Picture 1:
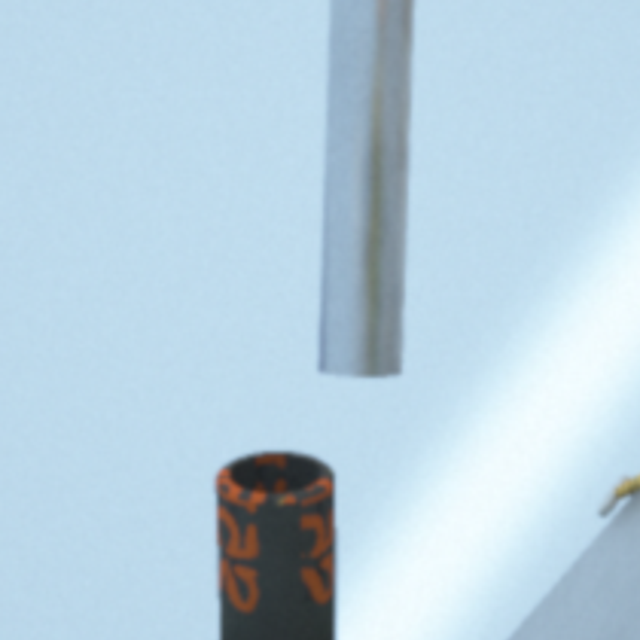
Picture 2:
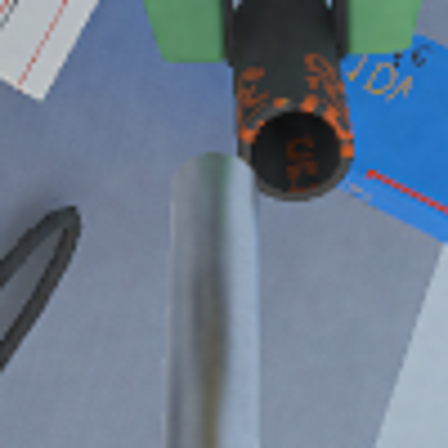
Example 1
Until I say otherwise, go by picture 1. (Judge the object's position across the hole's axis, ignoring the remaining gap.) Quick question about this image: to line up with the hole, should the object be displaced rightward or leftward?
It should be displaced leftward.

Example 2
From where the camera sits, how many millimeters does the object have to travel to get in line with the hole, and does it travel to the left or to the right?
7.9 mm, to the left

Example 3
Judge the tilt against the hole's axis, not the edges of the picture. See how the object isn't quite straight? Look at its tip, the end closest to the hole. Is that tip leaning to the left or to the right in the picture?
Left

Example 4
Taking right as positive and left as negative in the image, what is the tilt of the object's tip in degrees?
-2°

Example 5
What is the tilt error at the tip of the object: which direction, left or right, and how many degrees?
Left, 2°

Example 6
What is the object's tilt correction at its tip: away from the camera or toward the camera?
The tip needs 13° away from the camera.

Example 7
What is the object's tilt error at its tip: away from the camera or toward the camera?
The tip is off by 13° toward the camera.

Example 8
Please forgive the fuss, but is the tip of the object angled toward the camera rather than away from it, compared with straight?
Yes

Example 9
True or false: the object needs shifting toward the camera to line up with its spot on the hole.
False
